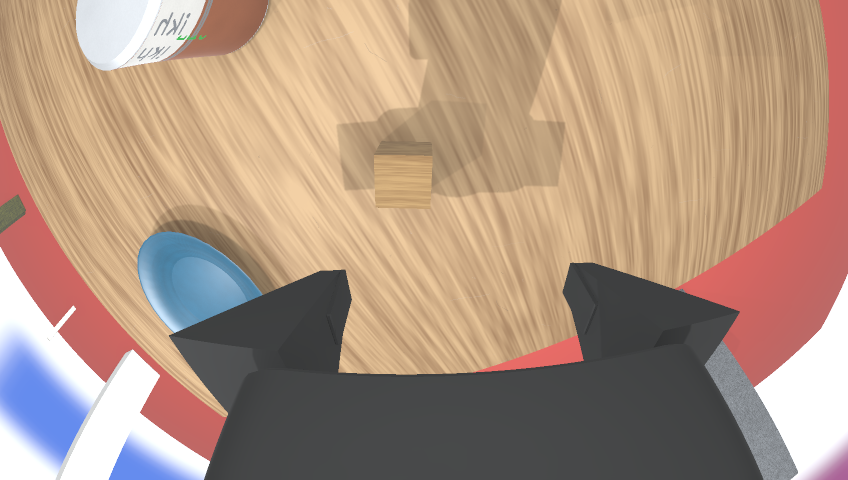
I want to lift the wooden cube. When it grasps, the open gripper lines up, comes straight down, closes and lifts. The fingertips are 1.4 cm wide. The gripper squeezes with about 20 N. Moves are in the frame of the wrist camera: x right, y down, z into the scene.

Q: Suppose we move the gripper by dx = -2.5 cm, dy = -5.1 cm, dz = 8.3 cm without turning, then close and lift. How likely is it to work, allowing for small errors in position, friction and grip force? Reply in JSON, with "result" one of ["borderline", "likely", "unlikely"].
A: {"result": "borderline"}

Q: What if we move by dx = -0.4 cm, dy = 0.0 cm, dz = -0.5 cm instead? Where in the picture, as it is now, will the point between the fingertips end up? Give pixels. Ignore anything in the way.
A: (448, 285)

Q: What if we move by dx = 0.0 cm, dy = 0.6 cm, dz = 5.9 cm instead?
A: (447, 279)
